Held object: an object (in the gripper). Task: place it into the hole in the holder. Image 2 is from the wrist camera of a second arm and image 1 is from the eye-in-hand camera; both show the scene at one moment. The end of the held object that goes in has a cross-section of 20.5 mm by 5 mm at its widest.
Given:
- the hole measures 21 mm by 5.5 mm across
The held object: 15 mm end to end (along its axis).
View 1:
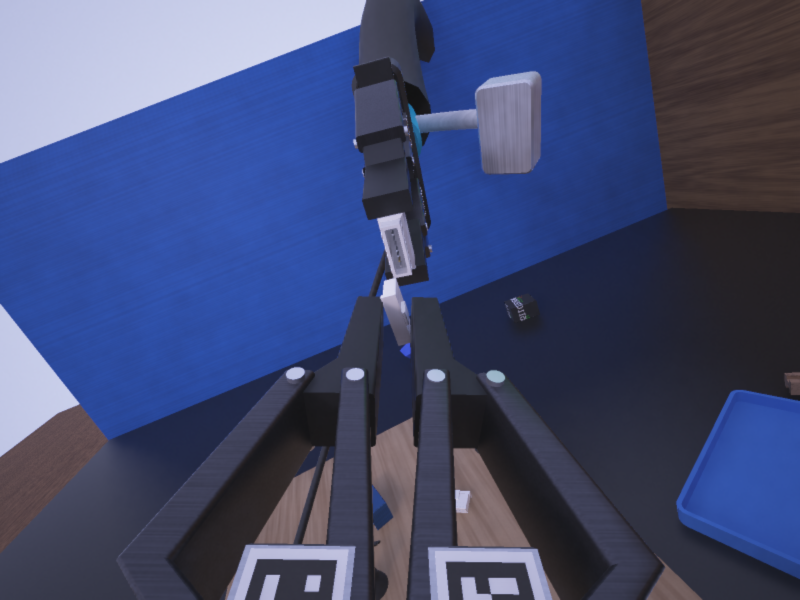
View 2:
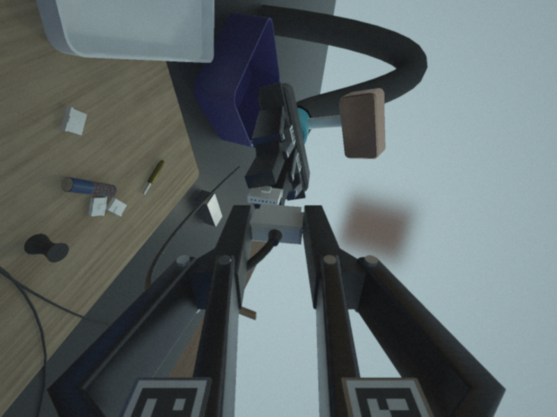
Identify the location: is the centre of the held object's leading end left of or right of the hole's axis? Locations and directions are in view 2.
Left
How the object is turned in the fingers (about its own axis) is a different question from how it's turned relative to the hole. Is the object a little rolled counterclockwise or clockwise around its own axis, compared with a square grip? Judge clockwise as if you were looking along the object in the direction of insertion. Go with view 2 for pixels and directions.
Counterclockwise
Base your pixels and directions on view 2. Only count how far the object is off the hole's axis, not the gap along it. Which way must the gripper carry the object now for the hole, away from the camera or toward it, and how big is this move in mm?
Toward the camera, 6.7 mm.
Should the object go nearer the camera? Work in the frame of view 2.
Yes
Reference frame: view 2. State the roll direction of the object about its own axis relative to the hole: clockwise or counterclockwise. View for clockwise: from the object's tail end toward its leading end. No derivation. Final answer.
Counterclockwise
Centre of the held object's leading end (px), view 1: [397, 300]
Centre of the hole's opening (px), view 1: [396, 252]
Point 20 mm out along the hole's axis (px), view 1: [395, 273]
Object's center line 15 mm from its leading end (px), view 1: [396, 320]
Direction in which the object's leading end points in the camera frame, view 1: [0.01, -0.49, 0.87]
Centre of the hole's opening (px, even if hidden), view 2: [281, 211]
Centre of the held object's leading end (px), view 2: [262, 201]
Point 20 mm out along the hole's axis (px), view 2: [285, 196]
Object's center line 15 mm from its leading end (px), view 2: [267, 191]
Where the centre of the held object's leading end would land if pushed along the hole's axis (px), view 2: [257, 213]
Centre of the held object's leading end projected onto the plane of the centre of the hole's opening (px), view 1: [398, 282]
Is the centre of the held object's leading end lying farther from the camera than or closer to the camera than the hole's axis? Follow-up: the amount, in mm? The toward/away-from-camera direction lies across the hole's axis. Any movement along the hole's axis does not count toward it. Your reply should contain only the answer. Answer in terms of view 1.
Farther, 14.5 mm
